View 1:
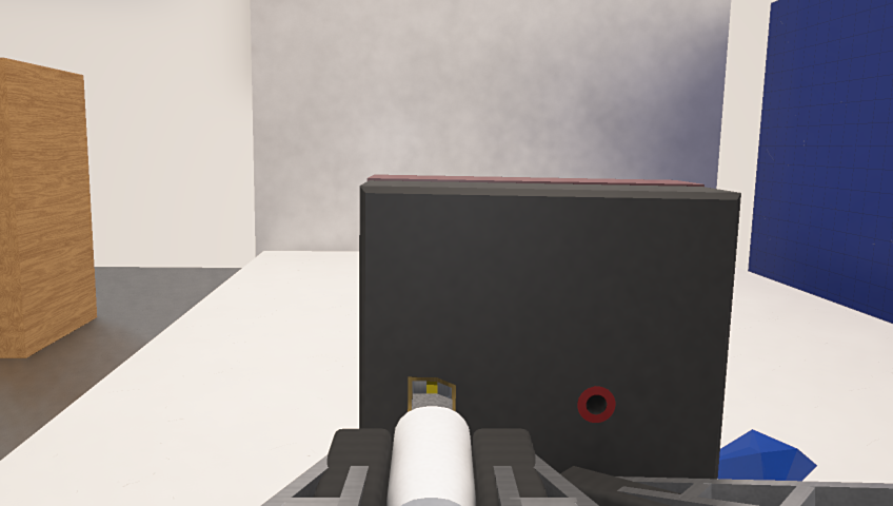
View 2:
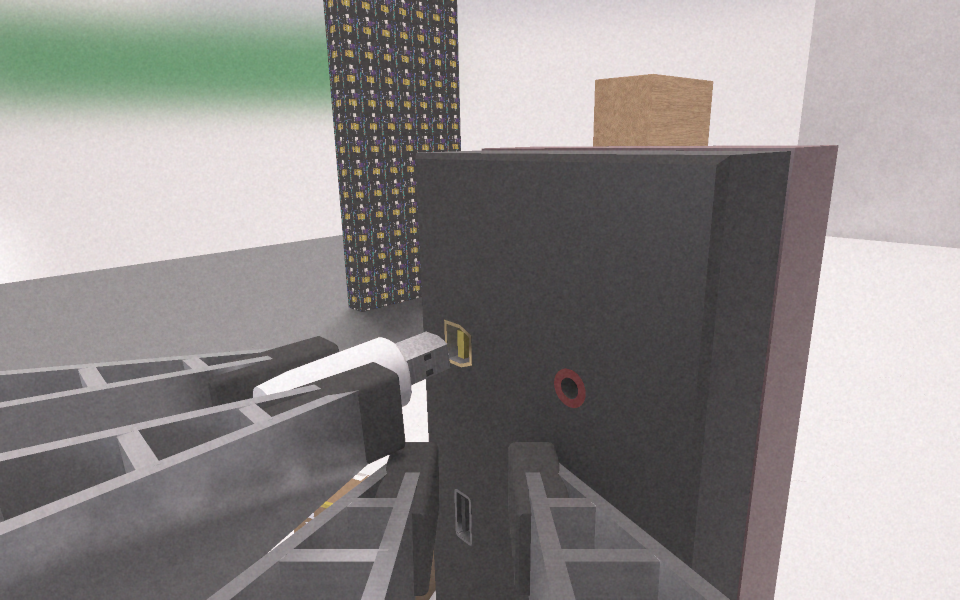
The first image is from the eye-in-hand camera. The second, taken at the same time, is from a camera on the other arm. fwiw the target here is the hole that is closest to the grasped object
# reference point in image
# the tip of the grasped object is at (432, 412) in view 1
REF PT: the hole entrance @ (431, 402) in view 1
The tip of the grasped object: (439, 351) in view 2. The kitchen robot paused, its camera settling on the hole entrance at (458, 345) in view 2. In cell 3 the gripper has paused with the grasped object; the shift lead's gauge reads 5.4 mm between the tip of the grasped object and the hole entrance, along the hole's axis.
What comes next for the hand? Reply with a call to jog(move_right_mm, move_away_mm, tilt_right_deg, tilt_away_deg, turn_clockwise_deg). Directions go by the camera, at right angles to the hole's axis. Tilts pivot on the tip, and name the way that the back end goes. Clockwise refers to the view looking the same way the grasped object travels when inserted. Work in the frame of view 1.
jog(-0.2, 0.0, 0, -5, 1)
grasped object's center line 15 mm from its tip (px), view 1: (432, 453)
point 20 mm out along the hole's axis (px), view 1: (431, 444)
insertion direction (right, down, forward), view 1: [-0.01, -0.15, 0.99]
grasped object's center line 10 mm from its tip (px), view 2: (401, 367)
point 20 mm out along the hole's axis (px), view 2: (381, 369)
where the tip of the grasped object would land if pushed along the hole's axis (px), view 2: (458, 345)
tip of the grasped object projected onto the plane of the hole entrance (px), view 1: (432, 402)

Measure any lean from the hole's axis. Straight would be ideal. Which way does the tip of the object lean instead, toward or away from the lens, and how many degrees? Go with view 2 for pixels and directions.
Toward the lens, 2°
